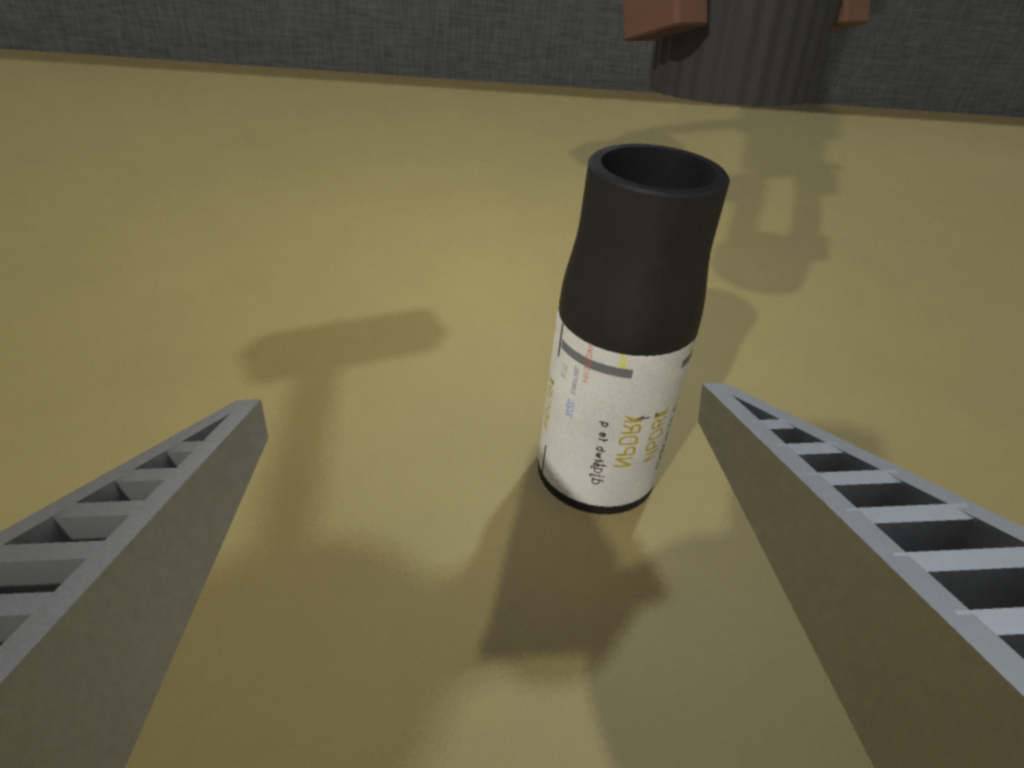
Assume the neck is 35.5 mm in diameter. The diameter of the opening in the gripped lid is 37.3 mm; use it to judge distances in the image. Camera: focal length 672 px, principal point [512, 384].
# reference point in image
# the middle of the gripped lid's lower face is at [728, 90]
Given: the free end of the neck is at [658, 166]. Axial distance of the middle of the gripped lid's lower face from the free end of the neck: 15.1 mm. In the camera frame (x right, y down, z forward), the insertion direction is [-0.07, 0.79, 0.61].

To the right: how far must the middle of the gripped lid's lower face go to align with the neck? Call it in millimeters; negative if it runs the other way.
-12.7

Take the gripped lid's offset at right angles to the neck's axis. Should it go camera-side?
Yes.

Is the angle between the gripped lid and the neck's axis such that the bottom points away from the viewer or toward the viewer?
toward

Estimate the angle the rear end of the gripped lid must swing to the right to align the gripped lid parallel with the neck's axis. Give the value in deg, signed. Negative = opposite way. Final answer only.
+3.6

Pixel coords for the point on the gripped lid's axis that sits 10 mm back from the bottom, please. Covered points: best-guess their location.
[736, 47]

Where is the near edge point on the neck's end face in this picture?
[651, 190]

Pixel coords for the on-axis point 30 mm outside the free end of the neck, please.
[686, 33]

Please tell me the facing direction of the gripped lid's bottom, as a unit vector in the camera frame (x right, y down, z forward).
[-0.03, 0.84, 0.54]

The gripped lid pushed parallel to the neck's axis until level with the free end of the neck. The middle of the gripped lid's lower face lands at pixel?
[713, 149]
